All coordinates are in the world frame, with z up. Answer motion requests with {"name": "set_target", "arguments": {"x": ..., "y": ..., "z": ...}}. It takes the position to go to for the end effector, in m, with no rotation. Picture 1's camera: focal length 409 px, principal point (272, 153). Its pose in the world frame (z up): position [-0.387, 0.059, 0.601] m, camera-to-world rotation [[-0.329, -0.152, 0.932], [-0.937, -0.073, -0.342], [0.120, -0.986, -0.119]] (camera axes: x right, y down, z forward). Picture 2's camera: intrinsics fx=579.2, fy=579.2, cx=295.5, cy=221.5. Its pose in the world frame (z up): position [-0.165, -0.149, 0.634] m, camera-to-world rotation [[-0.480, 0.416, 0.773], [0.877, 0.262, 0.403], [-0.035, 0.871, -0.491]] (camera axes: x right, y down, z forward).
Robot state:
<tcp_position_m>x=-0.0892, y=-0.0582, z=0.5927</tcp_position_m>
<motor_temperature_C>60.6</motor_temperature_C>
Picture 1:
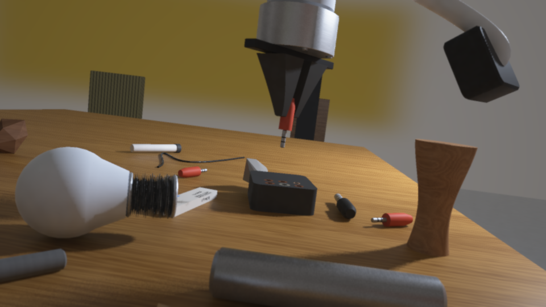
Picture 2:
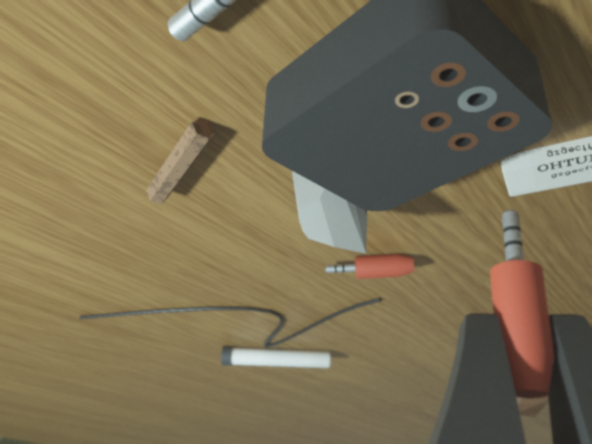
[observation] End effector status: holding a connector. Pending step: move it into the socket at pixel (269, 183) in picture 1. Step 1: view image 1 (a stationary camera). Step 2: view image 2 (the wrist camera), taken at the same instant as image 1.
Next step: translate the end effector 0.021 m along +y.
{"name": "set_target", "arguments": {"x": -0.0892, "y": -0.0372, "z": 0.5927}}
